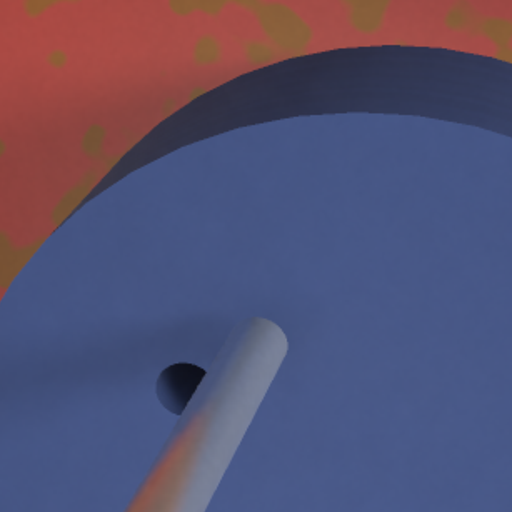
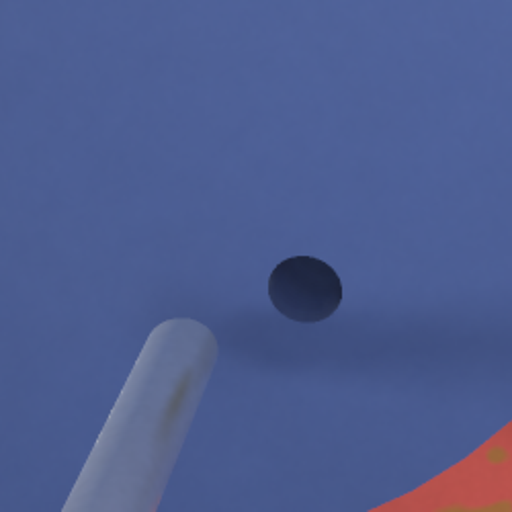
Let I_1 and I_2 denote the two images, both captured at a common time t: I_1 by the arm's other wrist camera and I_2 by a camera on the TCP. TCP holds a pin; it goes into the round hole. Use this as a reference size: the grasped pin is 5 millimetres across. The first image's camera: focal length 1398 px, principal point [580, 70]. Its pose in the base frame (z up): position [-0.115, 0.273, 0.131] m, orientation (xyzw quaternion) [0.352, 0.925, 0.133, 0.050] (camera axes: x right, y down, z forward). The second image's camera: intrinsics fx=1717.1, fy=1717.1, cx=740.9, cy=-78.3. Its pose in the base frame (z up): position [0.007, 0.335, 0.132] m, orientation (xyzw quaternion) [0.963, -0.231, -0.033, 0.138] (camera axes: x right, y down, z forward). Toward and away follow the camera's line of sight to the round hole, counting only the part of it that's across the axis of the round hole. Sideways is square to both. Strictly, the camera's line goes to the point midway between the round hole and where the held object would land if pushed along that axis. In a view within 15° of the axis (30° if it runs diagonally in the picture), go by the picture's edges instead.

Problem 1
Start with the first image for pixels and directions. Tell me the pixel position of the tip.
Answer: [258, 342]
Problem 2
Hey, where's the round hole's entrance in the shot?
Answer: [185, 389]
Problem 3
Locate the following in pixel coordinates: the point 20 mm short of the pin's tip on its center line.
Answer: [174, 492]
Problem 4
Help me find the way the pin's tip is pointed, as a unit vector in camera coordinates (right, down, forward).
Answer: [0.09, -0.36, 0.93]
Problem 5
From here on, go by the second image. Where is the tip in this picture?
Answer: [181, 350]
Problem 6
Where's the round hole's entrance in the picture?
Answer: [305, 289]
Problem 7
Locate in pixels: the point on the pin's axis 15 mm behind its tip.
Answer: [131, 462]
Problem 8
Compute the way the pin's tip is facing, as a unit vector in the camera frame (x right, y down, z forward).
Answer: [-0.11, -0.22, 0.97]
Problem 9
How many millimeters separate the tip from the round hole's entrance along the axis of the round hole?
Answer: 2.1 mm
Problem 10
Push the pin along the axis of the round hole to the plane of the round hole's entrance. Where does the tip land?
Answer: [190, 335]
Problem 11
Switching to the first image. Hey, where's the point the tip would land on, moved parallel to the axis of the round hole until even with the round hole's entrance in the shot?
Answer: [264, 331]
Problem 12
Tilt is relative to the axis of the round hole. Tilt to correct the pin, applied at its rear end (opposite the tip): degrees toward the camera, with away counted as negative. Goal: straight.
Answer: 6.7°
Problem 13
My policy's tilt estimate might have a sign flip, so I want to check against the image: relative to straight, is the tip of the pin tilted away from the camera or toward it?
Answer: The tip is tilted toward the camera.
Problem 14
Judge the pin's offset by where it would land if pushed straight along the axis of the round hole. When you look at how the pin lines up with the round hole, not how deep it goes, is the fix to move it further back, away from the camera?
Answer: Yes
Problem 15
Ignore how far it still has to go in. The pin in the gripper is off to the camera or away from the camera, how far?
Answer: To the camera, 8.4 mm.
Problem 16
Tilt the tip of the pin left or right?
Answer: Left
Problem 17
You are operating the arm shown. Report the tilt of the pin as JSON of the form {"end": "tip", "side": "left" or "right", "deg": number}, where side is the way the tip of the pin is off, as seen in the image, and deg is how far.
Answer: {"end": "tip", "side": "right", "deg": 2.3}
